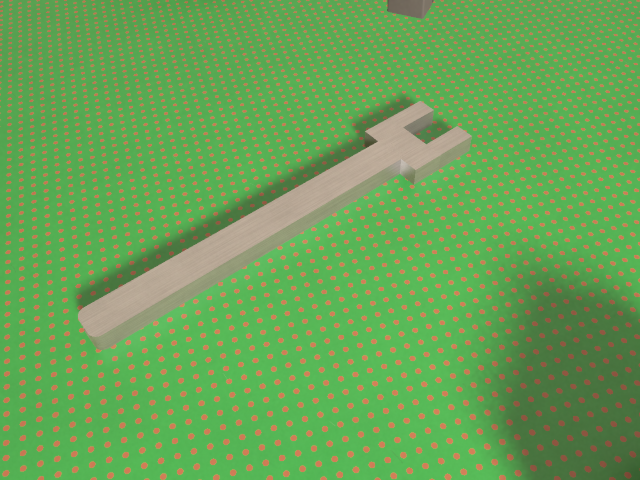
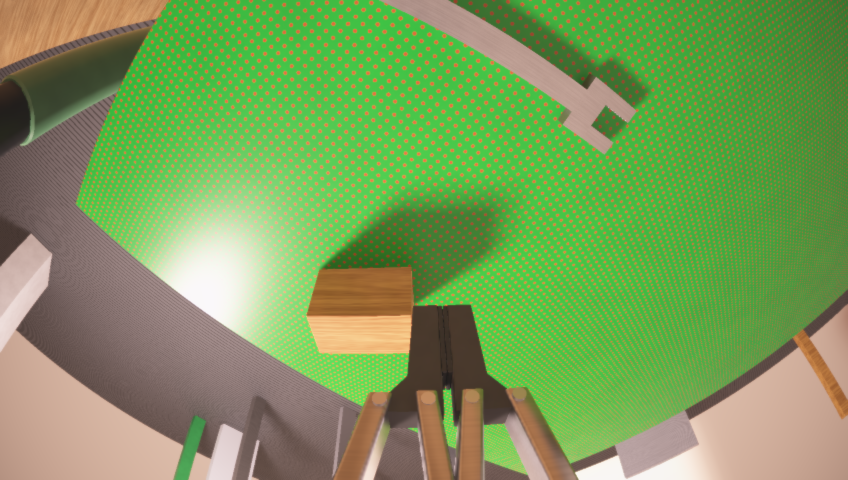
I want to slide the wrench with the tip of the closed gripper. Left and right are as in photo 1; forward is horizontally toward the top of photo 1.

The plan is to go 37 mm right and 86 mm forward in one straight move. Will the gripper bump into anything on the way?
No
